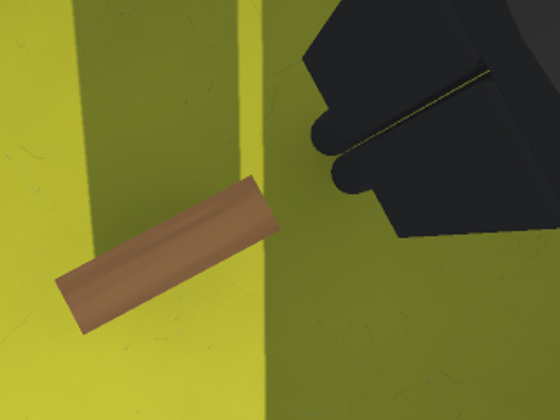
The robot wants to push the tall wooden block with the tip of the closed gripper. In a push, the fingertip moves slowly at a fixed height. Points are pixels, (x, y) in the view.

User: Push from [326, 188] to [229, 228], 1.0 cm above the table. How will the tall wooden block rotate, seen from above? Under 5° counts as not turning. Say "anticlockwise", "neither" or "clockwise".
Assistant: neither
